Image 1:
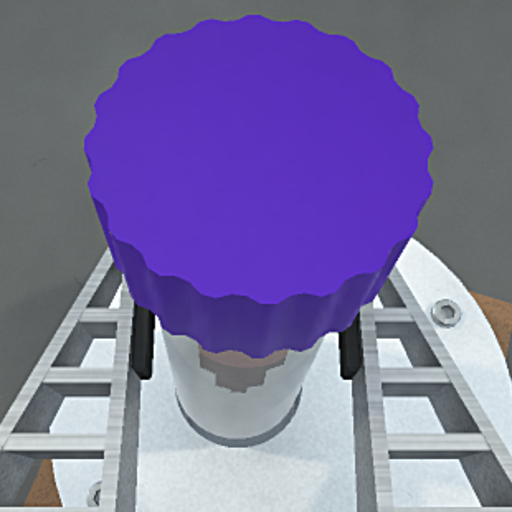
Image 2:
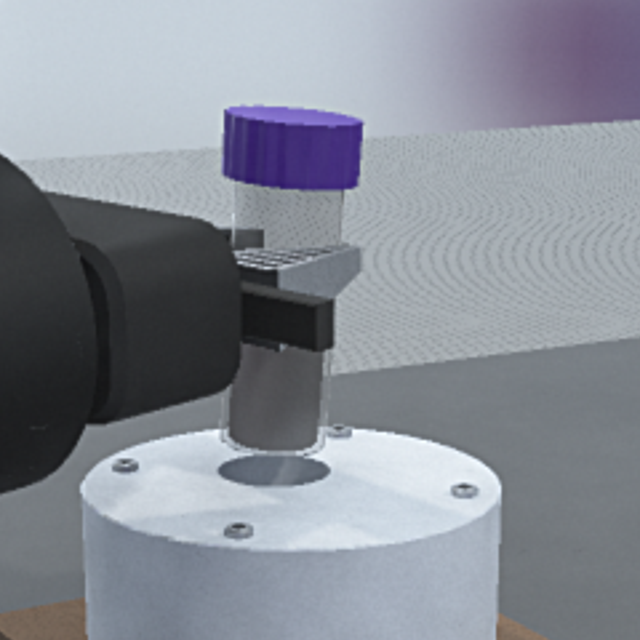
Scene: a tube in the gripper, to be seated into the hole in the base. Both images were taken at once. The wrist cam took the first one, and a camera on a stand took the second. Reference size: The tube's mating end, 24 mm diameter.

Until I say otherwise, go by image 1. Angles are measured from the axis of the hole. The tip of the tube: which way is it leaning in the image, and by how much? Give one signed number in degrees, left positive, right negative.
2.4°
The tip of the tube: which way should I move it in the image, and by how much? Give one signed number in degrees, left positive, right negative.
-2.4°
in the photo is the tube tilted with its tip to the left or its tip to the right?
left
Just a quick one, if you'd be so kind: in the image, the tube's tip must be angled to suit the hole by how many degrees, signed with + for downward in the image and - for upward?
-3.4°
